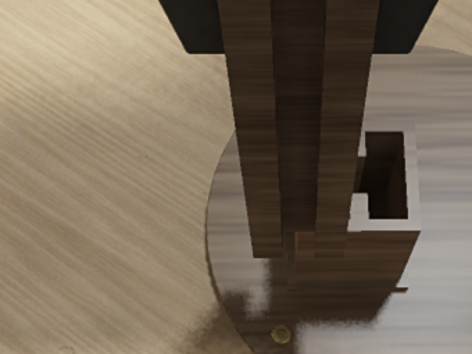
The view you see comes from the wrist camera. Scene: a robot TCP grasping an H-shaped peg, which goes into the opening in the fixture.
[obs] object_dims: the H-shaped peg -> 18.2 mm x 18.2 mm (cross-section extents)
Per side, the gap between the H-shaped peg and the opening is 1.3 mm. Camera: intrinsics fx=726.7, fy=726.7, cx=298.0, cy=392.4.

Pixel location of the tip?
(298, 217)

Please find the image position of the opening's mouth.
(357, 174)

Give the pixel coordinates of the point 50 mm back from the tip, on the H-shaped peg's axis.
(298, 41)

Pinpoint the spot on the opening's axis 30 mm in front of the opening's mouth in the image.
(375, 85)

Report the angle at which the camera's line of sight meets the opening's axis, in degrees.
30°

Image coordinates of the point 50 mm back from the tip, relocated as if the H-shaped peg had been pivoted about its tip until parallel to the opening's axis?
(307, 50)

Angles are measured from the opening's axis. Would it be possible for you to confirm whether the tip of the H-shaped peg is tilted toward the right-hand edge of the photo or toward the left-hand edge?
It is tilted toward the right-hand edge.

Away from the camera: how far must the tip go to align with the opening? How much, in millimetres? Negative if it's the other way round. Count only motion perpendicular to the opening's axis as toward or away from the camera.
13.5

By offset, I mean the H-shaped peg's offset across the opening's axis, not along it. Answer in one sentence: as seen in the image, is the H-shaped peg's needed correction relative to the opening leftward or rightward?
Its needed correction is rightward.

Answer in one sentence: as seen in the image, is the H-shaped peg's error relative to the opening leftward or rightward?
Its error is leftward.

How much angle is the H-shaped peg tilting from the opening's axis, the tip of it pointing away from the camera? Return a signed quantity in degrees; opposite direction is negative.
-1

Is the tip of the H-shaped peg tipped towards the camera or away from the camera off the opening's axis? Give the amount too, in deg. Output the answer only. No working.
towards, 1°
